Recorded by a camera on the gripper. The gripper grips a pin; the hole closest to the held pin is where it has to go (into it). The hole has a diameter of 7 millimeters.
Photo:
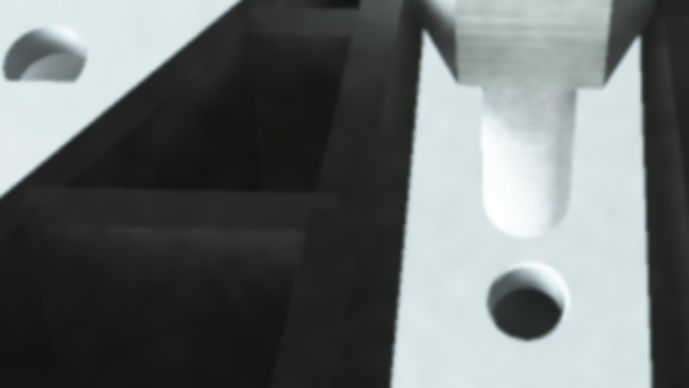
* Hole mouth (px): [527, 301]
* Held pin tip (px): [527, 197]
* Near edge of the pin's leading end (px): [526, 236]
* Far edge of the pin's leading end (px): [528, 159]
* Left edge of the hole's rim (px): [489, 300]
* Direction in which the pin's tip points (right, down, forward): [-0.05, 0.60, 0.80]
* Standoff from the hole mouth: 24 mm
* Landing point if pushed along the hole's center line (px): [524, 308]
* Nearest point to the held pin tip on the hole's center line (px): [531, 189]
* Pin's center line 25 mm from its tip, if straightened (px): [531, 36]

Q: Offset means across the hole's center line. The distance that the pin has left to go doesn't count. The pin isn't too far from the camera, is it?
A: No, it isn't.

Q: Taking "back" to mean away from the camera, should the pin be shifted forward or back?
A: back

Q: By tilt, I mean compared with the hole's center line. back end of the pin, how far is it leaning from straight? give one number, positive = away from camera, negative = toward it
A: +2°

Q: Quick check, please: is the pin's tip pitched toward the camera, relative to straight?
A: Yes
